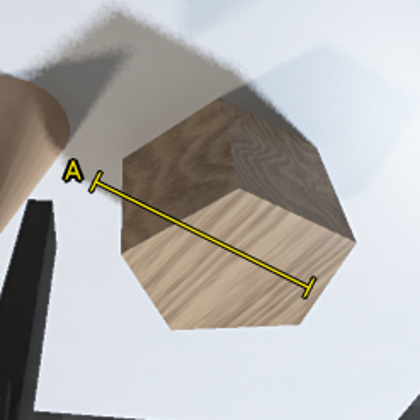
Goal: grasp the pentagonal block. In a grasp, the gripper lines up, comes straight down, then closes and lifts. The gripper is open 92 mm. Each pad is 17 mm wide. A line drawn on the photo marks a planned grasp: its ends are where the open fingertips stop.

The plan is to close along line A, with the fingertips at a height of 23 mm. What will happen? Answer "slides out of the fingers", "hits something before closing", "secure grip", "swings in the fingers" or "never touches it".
secure grip
